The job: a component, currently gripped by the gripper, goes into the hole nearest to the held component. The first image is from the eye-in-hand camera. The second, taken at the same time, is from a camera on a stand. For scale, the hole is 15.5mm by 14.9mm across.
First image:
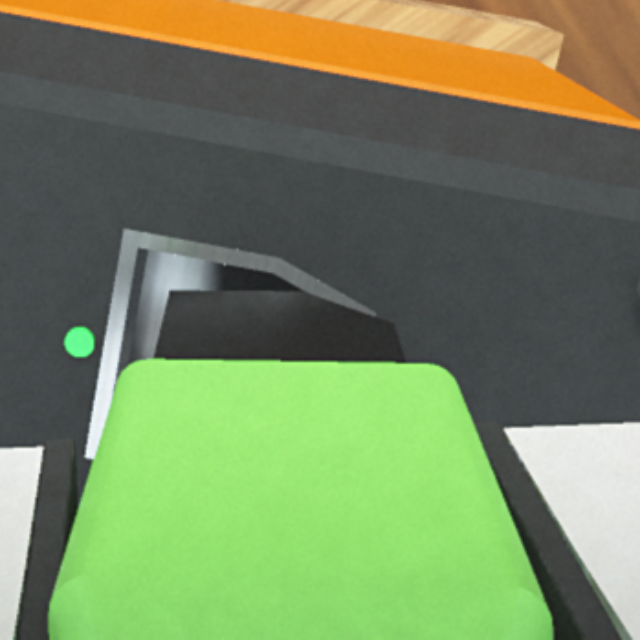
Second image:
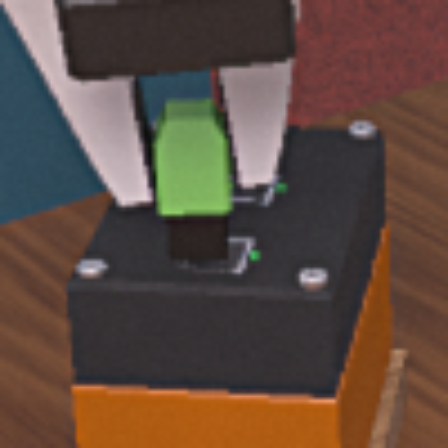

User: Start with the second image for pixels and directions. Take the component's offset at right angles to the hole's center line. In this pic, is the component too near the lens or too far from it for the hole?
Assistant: Too far

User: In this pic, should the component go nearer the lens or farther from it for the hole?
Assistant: Nearer

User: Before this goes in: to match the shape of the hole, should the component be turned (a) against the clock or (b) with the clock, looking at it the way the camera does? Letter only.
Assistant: b

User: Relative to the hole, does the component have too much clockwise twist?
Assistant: No.

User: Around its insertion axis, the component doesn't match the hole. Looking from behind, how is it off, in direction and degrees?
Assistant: Counter-clockwise by 10.5°

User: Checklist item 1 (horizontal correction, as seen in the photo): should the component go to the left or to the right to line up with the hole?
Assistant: Right
